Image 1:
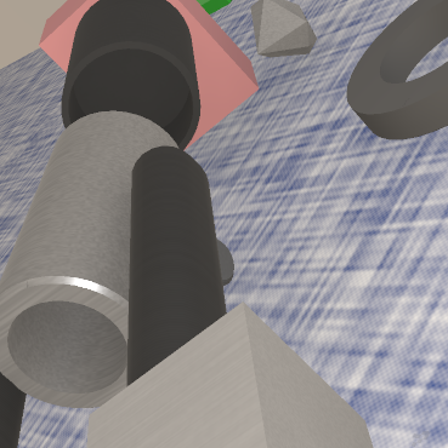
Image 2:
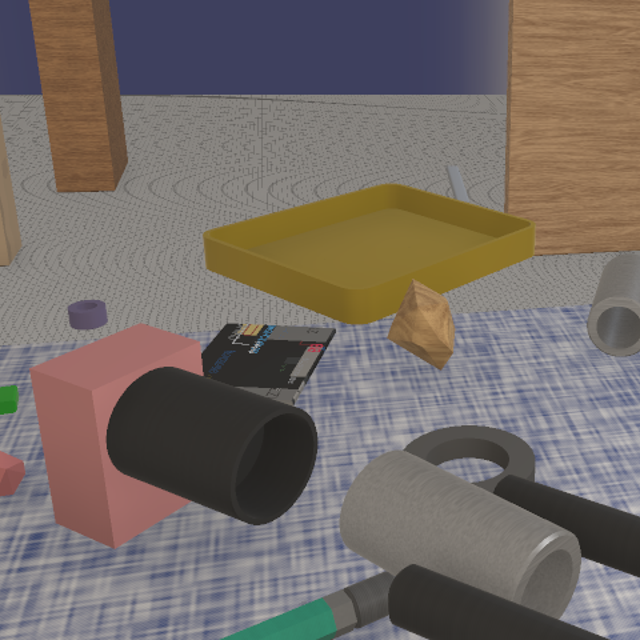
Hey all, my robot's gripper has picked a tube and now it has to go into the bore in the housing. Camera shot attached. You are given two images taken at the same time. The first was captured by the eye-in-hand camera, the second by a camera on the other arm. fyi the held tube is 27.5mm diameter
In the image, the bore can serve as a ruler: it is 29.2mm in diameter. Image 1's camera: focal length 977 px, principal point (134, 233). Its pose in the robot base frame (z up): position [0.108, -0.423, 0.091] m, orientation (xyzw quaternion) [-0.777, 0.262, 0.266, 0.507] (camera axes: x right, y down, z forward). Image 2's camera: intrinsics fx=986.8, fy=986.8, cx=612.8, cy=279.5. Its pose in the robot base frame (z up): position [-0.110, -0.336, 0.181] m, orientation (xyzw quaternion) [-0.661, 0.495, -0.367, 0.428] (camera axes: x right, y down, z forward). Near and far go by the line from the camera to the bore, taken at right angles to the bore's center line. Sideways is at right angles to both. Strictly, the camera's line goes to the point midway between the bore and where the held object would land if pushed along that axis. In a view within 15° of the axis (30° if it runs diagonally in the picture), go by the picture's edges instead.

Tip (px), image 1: (118, 171)
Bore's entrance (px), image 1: (130, 109)
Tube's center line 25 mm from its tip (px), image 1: (97, 243)
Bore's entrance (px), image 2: (276, 465)
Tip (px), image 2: (382, 501)
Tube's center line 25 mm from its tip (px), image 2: (454, 540)
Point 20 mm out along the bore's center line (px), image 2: (335, 487)
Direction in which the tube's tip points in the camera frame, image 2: [-0.82, -0.26, 0.52]
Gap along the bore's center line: 36.0 mm
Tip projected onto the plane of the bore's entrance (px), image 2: (272, 462)
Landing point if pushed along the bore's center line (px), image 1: (121, 106)
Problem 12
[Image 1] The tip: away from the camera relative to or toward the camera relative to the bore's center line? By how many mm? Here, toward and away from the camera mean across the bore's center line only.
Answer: 0.4 mm toward
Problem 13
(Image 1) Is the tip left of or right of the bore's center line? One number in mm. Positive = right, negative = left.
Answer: -2.1
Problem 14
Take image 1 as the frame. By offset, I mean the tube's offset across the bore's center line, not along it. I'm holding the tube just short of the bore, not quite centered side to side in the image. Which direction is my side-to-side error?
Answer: Leftward.
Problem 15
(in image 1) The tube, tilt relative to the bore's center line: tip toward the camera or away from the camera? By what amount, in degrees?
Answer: 7° toward
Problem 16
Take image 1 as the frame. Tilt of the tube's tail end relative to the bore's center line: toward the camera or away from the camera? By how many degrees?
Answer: 7° away
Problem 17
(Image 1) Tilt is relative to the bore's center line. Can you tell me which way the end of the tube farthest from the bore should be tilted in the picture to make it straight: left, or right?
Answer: Right
